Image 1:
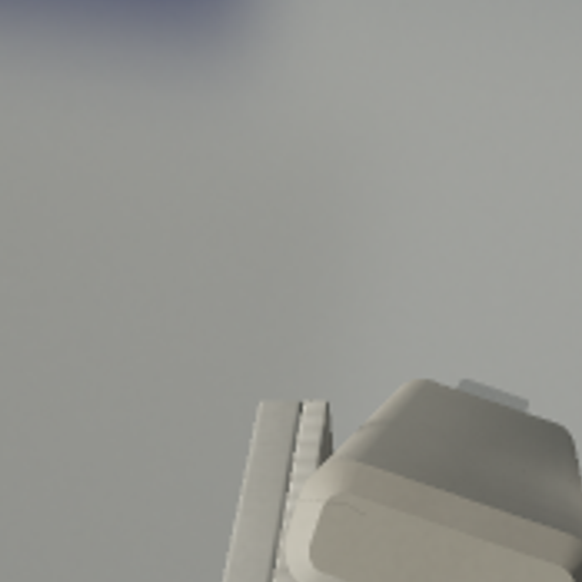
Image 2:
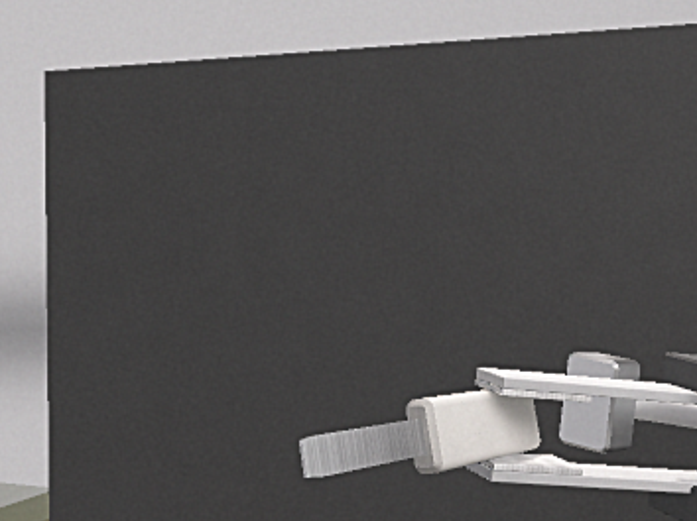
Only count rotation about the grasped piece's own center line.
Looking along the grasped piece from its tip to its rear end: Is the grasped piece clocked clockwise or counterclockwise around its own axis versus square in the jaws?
counterclockwise

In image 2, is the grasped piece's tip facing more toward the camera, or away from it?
toward

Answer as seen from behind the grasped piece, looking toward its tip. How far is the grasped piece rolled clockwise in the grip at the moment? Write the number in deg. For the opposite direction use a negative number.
18.3

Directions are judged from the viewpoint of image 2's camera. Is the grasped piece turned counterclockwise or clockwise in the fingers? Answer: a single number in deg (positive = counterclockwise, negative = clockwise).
18.3
